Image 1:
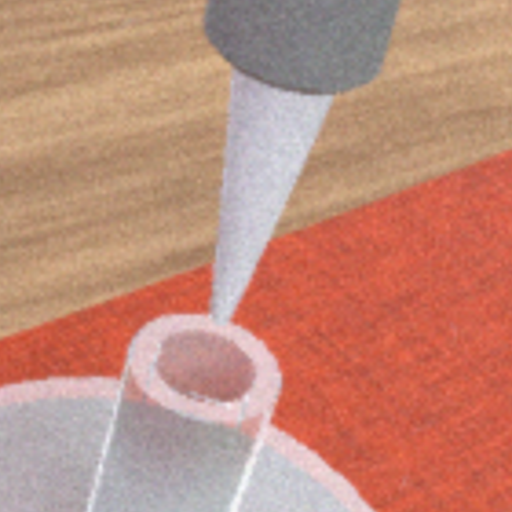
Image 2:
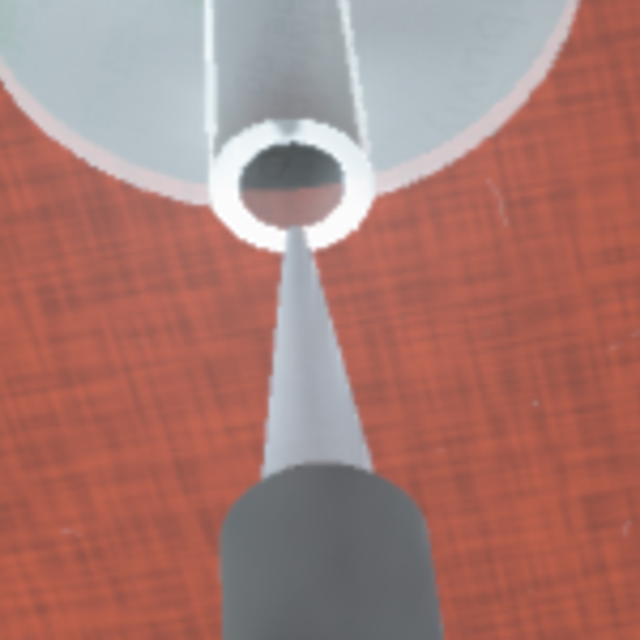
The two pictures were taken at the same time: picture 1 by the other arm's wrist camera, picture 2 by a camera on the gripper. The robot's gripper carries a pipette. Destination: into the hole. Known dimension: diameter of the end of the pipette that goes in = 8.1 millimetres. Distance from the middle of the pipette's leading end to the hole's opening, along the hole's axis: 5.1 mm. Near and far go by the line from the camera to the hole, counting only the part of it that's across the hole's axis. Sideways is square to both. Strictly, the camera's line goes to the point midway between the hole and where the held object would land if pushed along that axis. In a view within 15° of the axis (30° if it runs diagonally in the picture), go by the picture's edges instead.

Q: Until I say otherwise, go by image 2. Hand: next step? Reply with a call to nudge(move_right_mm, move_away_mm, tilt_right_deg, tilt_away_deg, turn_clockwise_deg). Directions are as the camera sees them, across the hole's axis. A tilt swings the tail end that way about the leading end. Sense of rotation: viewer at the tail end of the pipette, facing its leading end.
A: nudge(0.0, 0.1, 0, 0, 0)
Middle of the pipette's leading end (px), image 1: (219, 319)
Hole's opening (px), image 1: (205, 366)
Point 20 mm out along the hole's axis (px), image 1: (262, 163)
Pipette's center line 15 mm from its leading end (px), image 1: (262, 162)
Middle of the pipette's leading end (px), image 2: (295, 235)
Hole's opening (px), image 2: (291, 186)
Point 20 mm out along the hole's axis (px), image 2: (311, 402)
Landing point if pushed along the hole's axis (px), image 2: (291, 185)
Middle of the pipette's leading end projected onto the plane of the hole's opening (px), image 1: (205, 366)

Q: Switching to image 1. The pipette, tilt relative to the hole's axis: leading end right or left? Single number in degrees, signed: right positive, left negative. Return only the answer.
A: 0
